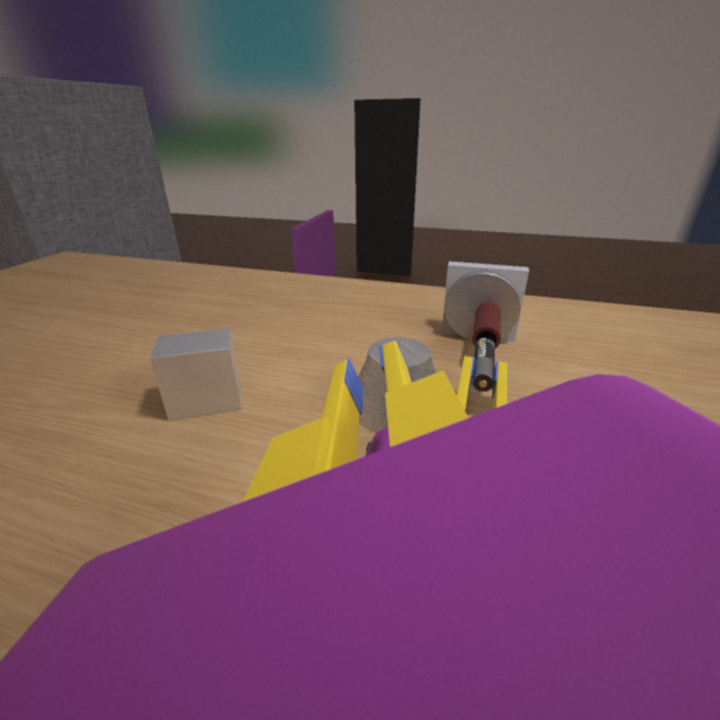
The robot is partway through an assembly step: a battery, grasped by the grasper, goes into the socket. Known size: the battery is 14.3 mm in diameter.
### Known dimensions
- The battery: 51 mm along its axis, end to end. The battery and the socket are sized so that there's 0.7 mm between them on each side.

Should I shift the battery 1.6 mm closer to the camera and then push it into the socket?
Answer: Yes. It's already straight, so go ahead.
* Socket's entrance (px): [486, 339]
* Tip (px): [484, 346]
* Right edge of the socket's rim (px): [497, 340]
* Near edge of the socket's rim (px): [487, 330]
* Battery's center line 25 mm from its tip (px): [484, 363]
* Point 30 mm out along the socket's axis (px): [484, 358]
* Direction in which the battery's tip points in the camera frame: [0.28, -0.50, 0.82]
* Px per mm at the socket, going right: 1.4
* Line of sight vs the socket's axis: 26°
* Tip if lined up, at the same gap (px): [485, 344]
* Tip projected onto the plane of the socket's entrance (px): [485, 341]
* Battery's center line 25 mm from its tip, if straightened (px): [483, 363]
